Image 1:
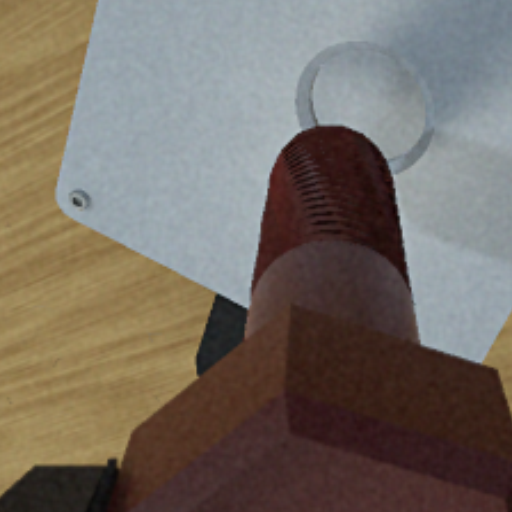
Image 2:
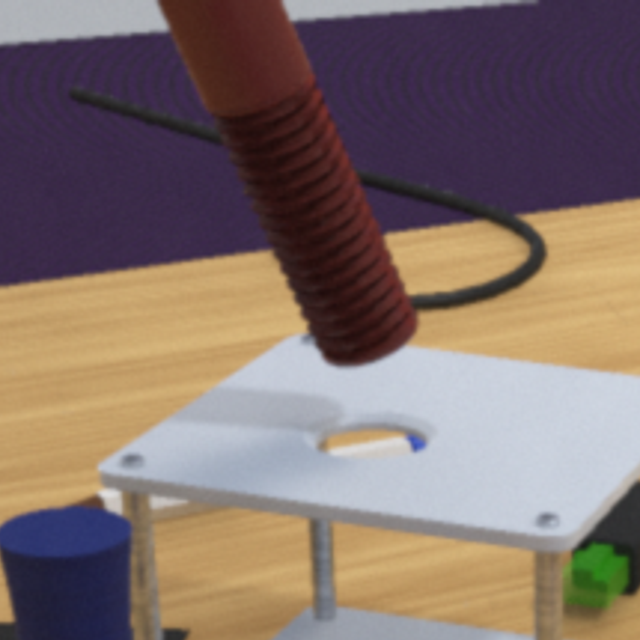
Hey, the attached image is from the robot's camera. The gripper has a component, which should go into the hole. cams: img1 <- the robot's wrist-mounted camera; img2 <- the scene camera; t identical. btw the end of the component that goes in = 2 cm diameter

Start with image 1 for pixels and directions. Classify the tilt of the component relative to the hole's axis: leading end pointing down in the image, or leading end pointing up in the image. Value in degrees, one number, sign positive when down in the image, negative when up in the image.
10
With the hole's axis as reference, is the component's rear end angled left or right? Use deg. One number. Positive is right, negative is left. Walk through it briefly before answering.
Leading end at [330, 182]
50 mm back along its center line: [331, 310]
If it were straight, that would be at [200, 360]
The difference has a component of 125.6 px right
At about 7.81 px/mm, that's 125.6 / 7.81 = 16.1 mm
Its rear end leans asin(16.1 / 50) = 19° that way, so its leading end points left
Answer: 19
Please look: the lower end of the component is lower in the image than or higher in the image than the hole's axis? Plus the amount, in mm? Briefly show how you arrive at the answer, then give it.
Leading end at [330, 182], hole at [363, 111]
Gap along the axis ≈ 16.5 mm
Pushed straight in, it lands at [362, 140]
Its miss has a component of 29.3 px down in the image
Scale that way ≈ 5.36 px/mm
Offset = 29.3 / 5.36 = 5.5 mm
Answer: Lower, 5.5 mm
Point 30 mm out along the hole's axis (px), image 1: [302, 190]
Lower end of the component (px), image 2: [371, 340]
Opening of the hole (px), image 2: [371, 434]
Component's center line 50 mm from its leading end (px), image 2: [262, 97]
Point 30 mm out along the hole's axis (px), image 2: [364, 278]
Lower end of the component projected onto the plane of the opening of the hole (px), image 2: [374, 424]
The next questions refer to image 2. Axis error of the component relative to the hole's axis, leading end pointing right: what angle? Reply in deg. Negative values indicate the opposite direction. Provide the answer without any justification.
20
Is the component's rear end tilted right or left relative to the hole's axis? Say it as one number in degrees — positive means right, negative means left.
-20
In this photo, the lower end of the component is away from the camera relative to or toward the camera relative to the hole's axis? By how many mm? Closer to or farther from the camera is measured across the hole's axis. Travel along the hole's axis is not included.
Away, 5.4 mm
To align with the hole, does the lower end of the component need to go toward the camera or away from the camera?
Toward
